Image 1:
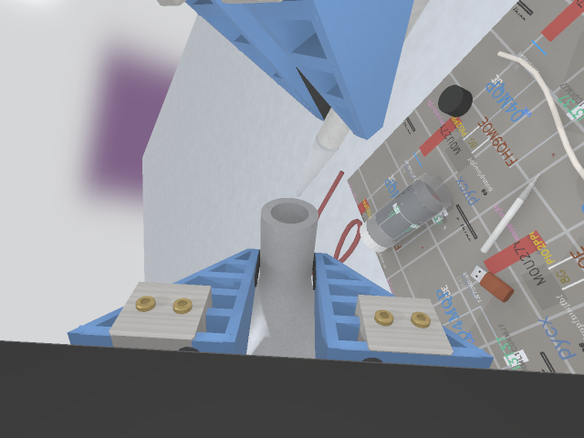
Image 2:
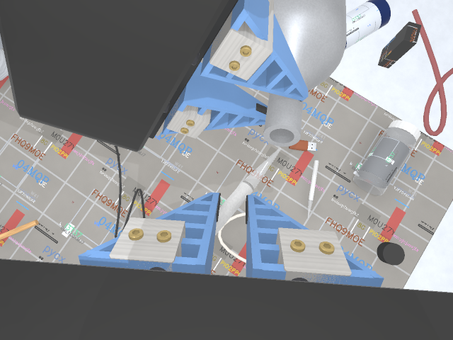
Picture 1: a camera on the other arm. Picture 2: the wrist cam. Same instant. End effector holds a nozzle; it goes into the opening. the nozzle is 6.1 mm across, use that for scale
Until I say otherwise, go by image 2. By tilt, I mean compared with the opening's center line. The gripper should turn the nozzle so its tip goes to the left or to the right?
So the tip goes to the left.
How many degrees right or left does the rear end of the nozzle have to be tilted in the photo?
29° right.
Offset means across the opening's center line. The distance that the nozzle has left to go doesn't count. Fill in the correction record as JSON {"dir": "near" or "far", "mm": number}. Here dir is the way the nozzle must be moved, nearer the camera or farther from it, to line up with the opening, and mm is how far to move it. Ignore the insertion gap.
{"dir": "near", "mm": 2.3}
